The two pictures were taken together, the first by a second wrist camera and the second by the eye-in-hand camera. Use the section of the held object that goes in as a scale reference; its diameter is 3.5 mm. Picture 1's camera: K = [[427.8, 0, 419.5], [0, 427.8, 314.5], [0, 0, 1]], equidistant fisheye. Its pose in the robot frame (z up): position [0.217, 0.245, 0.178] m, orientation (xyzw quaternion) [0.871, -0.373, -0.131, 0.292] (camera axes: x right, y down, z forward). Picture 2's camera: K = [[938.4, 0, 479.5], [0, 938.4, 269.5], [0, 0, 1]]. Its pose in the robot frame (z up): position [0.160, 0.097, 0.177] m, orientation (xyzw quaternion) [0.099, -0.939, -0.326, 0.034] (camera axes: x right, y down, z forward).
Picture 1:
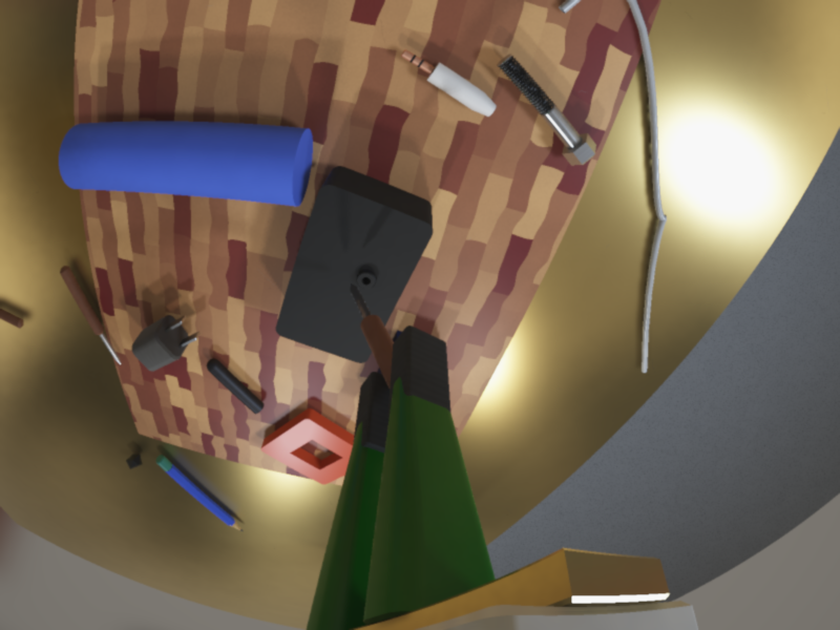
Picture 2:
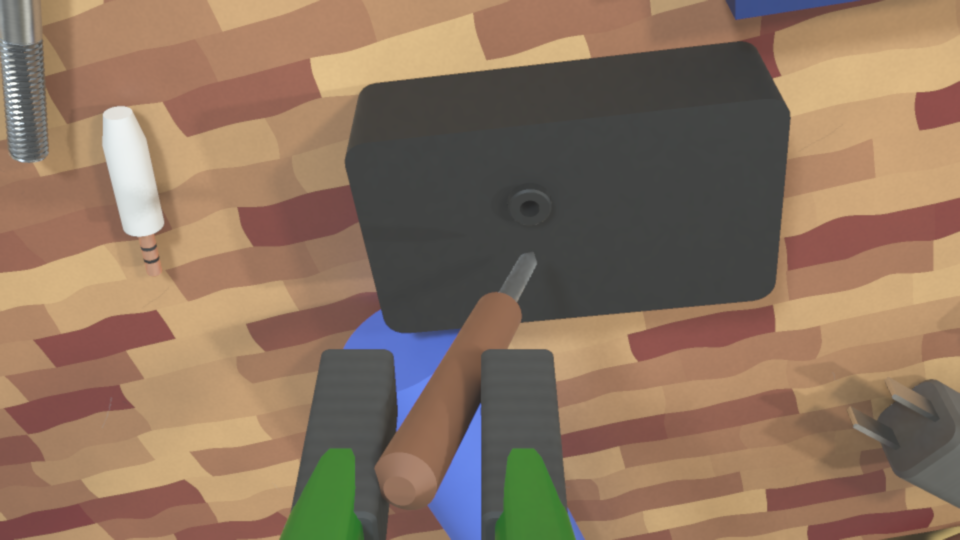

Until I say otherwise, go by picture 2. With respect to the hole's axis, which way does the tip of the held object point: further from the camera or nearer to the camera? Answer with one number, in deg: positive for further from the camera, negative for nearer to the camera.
18

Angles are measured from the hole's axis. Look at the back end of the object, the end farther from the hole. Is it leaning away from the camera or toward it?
Toward it

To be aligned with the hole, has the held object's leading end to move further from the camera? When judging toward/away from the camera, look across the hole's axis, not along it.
no

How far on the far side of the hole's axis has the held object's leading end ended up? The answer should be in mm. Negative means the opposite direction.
5.9

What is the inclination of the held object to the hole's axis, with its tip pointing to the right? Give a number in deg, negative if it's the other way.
12

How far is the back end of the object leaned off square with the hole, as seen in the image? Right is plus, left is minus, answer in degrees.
-12°
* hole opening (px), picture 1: (366, 281)
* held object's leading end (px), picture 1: (351, 284)
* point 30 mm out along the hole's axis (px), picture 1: (357, 325)
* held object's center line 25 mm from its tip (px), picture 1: (367, 316)
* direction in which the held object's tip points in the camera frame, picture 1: [-0.36, -0.52, 0.77]
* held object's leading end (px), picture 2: (532, 252)
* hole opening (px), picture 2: (529, 208)
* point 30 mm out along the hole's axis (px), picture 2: (537, 310)
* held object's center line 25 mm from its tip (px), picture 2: (504, 302)
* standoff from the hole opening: 6.4 mm
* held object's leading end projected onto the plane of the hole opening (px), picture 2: (531, 233)
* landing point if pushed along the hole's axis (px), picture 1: (353, 275)

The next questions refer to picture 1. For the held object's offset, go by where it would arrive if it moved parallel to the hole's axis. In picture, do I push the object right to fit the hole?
Yes
